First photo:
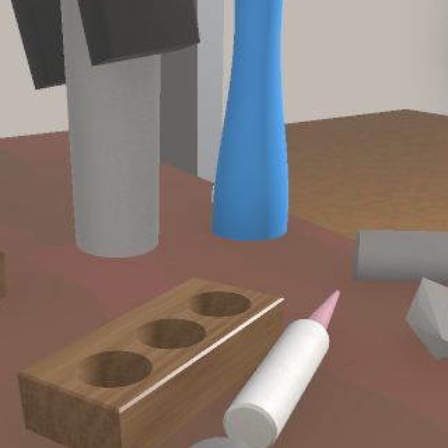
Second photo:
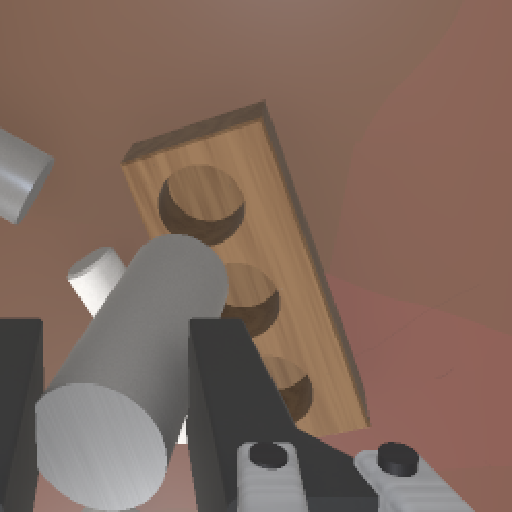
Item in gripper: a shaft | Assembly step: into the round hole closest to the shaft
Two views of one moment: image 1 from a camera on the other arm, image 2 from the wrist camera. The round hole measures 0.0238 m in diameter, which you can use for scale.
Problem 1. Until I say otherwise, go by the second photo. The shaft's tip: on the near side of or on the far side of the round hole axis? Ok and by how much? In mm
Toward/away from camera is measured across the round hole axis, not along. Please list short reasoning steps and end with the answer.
The second photo: leading end at (178, 281), round hole at (200, 206)
The first photo: leading end at (117, 241), round hole at (113, 368)
Let g be the gap along the axis, d the offset away from the second photo's camera, and s the offset to the right in the second photo
s ≈ 0.2 mm
In the second photo it looks 17.7 mm out along the axis: 0.36 g + 0.93 d = 17.7
In the first photo it looks 35.1 mm out along the axis: 0.88 g + 0.1 d + 0.46 s = 35.1
Solving: g = 39.4 mm, d = 3.8 mm
Answer: 3.8 mm to the far side

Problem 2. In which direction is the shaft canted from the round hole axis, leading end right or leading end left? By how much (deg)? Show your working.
Leading end at (178, 281)
50 mm back along its center line: (115, 408)
If it were straight, that would be at (138, 412)
The difference has a component of 23.5 px left
At about 6.01 px/mm, that's 23.5 / 6.01 = 3.9 mm
Its rear end leans asin(3.9 / 50) = 4° that way, so its leading end points right
Answer: 4° right
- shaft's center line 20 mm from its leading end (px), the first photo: (115, 167)
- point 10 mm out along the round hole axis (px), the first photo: (111, 338)
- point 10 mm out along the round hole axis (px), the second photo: (196, 219)
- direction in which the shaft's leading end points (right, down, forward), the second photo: [0.28, -0.29, 0.92]
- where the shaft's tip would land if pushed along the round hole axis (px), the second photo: (197, 218)
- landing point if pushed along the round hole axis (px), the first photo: (125, 366)

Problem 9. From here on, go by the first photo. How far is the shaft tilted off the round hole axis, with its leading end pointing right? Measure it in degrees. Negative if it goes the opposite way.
-2

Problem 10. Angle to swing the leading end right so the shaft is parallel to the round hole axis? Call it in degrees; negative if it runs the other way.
2
